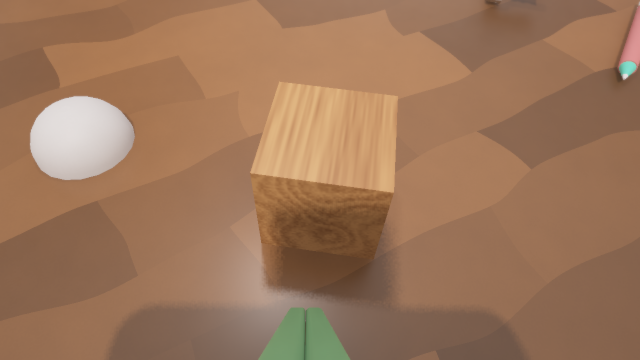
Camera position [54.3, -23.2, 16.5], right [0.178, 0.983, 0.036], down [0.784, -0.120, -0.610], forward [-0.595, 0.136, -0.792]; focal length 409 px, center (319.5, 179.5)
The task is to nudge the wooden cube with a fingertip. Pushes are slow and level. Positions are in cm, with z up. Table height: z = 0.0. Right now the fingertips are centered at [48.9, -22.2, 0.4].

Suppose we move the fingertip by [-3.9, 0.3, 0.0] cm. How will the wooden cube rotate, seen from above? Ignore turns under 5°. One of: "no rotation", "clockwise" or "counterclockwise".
clockwise

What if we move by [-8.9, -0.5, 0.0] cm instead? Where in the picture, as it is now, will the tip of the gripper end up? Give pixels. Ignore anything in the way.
[268, 151]

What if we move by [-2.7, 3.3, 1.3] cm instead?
[372, 229]
